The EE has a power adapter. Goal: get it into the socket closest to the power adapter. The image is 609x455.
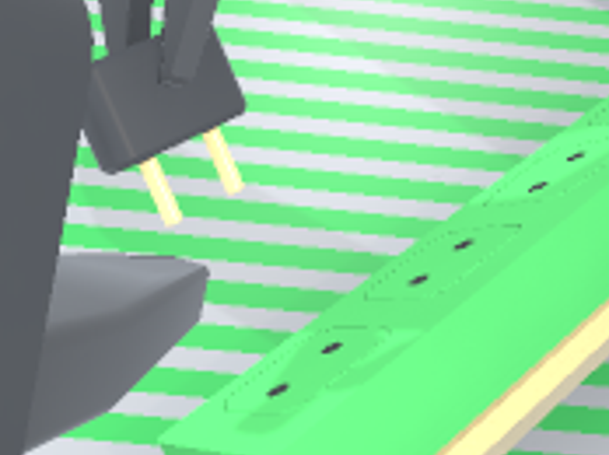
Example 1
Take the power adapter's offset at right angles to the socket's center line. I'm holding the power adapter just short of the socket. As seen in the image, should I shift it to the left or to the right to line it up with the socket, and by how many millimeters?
To the right, 3.8 mm
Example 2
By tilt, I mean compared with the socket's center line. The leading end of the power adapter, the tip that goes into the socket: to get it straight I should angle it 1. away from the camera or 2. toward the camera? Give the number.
1
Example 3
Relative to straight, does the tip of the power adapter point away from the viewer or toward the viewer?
toward
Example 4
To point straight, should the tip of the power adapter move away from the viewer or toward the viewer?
away
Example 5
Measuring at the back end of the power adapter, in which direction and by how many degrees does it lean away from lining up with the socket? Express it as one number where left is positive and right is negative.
-3°
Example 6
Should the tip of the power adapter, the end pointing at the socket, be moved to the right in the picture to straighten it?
Yes
